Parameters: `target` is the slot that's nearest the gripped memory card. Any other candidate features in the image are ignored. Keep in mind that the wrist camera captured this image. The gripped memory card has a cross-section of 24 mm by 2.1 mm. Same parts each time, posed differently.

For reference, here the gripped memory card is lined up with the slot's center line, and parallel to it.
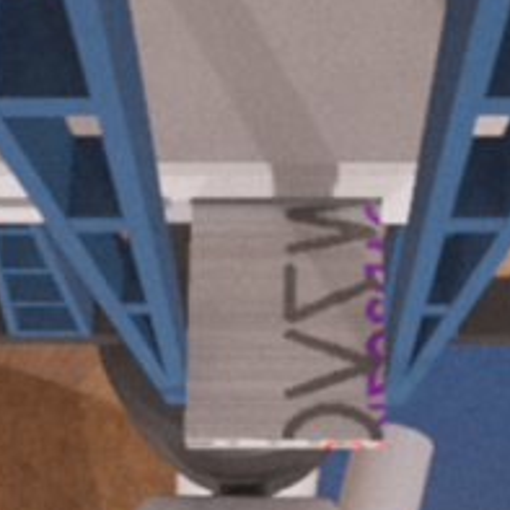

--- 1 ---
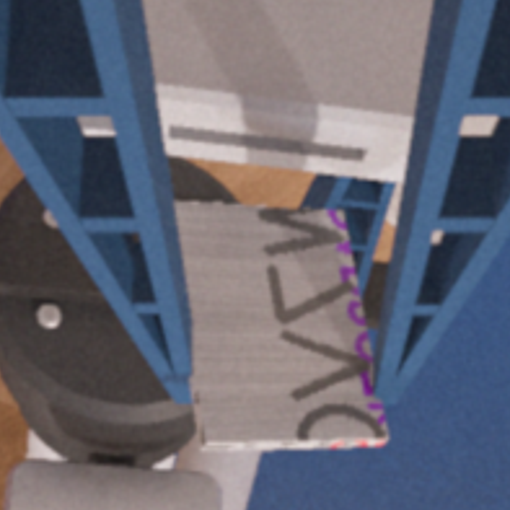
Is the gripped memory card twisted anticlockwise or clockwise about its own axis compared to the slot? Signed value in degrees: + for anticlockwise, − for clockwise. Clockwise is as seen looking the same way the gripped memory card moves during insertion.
-10
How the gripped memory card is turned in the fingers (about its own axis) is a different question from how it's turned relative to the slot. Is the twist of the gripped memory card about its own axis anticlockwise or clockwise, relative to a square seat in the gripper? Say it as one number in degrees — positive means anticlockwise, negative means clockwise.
-22

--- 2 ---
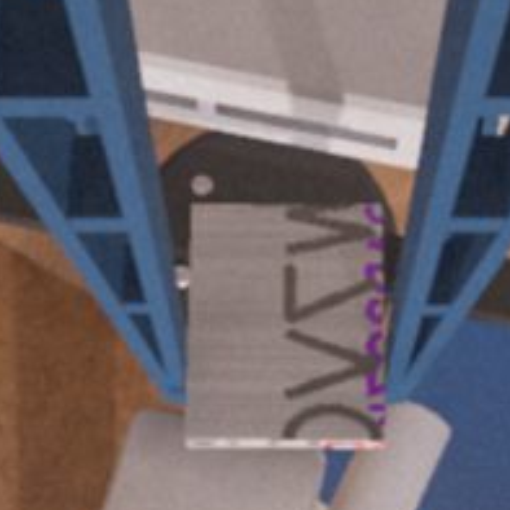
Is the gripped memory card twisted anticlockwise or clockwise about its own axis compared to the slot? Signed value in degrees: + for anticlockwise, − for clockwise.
2
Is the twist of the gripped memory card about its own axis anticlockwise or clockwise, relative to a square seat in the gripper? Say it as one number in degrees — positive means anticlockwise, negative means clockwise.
-1
